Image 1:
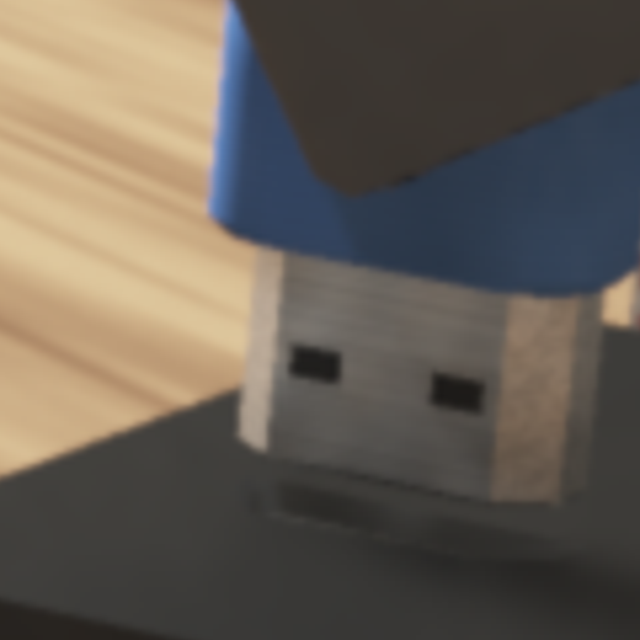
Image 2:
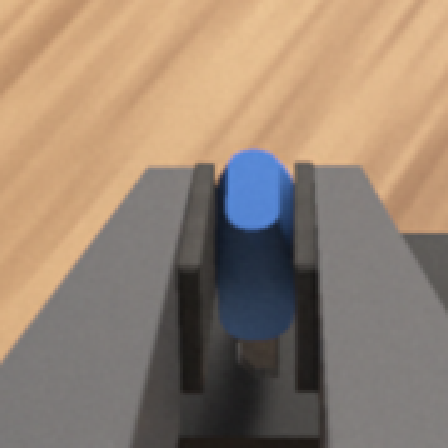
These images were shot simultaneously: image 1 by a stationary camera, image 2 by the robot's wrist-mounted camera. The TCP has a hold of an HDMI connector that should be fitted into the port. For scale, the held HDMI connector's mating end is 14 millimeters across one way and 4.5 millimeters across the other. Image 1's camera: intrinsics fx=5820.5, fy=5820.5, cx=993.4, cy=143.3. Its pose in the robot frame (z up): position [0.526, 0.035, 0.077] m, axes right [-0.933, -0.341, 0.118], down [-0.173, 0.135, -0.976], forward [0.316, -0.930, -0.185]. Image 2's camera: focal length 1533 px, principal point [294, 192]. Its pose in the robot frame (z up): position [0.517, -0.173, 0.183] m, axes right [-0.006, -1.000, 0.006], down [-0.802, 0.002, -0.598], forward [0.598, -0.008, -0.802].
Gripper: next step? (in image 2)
It's lined up and straight, so guide it straight in.
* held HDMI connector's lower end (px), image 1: [400, 472]
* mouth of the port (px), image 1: [390, 522]
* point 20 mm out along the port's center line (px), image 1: [441, 28]
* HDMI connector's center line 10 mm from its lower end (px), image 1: [424, 227]
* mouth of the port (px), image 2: [259, 328]
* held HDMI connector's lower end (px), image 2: [258, 320]
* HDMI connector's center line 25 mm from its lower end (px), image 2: [253, 202]
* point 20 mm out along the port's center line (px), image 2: [256, 237]
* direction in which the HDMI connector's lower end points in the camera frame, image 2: [0.00, 0.60, 0.80]
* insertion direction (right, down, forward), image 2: [-0.01, 0.60, 0.80]
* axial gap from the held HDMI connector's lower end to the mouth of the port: 2.1 mm
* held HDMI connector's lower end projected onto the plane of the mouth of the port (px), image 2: [259, 329]
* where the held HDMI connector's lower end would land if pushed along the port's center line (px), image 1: [395, 523]
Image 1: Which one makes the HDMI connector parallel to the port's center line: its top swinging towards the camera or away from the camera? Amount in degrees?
away, 1°
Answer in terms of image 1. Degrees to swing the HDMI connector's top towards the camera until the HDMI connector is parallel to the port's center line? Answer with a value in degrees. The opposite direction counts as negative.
-1
